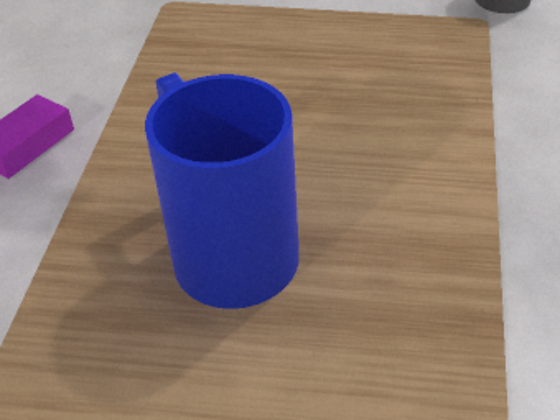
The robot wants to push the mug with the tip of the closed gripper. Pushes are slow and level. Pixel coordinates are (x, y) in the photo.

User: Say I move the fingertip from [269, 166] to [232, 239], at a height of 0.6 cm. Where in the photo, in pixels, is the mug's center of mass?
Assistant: [223, 194]

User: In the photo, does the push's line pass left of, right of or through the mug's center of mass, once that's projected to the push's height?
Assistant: Through it

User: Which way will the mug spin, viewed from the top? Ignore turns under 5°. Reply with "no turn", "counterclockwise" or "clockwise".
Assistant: no turn
